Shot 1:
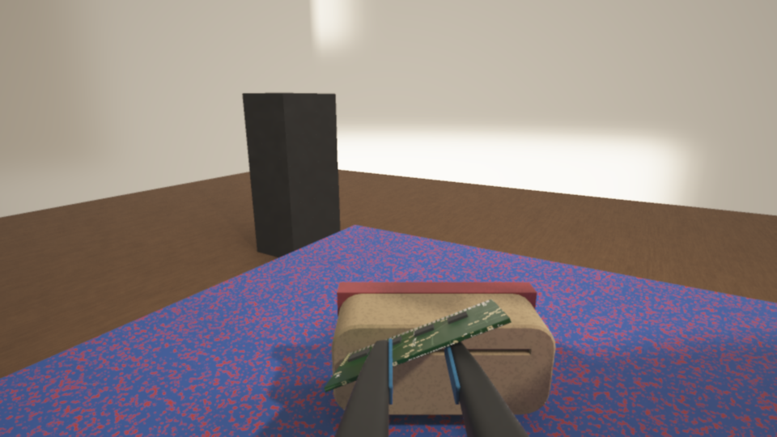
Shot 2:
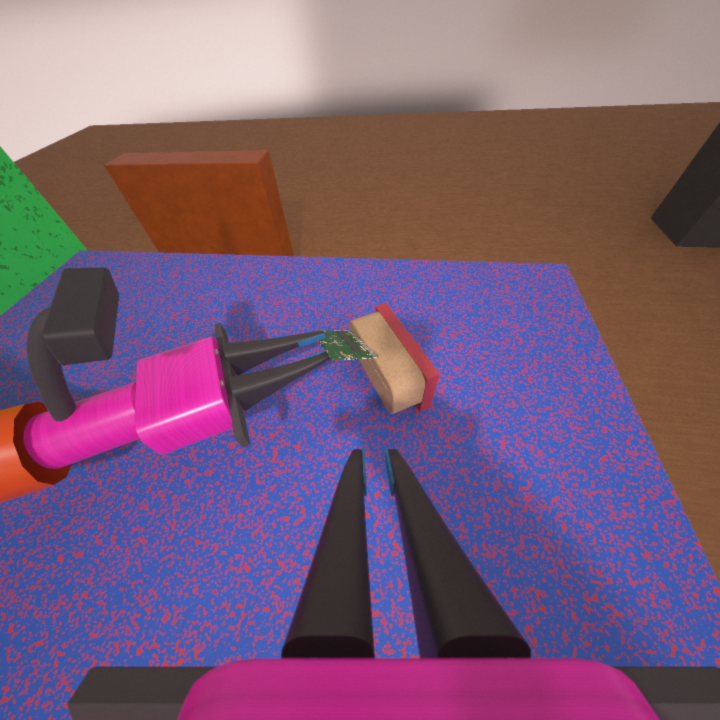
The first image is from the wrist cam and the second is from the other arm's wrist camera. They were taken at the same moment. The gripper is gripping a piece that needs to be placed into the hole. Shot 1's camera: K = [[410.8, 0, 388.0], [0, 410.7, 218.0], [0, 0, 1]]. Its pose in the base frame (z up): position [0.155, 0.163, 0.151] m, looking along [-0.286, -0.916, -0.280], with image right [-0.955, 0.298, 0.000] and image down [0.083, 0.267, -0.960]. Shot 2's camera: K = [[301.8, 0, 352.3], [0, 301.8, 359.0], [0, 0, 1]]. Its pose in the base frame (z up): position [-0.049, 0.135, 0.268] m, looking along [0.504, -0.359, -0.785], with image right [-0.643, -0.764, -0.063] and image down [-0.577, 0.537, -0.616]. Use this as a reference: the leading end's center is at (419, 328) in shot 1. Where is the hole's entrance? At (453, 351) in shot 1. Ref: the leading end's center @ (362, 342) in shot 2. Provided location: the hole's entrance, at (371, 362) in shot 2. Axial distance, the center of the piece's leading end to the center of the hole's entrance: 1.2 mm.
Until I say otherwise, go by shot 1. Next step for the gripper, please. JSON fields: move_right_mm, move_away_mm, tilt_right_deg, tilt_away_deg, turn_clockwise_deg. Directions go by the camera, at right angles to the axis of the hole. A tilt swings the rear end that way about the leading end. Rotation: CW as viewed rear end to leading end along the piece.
{"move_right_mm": 12.6, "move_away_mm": 15.3, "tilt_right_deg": 2, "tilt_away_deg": 19, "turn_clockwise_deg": 23}

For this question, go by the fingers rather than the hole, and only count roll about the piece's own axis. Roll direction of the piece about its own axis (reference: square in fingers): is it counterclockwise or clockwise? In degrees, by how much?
counterclockwise, 22°

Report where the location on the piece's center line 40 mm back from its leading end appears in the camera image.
(415, 355)

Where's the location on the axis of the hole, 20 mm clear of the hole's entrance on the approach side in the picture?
(461, 382)

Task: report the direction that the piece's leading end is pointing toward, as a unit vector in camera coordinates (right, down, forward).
[0.10, 0.04, 0.99]

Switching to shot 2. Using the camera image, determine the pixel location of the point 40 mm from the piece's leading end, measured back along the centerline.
(321, 344)

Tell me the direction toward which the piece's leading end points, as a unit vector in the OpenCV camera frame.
[0.93, -0.05, 0.37]

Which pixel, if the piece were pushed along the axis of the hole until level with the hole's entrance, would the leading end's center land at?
(363, 342)

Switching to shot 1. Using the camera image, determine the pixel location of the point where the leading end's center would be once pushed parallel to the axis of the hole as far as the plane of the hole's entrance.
(419, 326)

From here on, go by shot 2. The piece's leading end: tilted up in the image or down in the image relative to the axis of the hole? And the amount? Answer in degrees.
down, 16°

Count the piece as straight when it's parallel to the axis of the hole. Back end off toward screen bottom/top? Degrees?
Toward screen top, 16°
